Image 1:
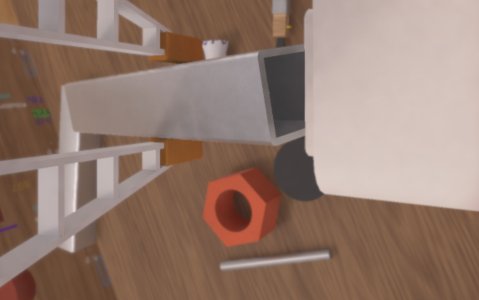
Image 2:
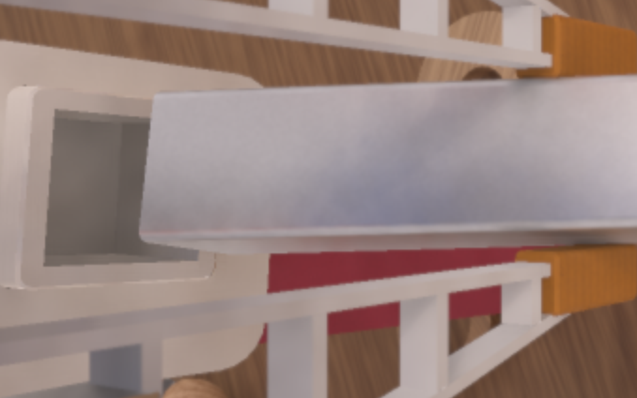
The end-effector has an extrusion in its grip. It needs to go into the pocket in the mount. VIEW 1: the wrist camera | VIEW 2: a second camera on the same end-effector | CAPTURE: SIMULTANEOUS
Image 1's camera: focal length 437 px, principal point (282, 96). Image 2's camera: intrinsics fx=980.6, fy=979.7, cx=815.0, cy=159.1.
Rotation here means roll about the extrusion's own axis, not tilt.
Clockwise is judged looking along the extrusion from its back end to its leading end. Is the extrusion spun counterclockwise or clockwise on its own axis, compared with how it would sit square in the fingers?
Clockwise
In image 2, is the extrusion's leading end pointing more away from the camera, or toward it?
Away
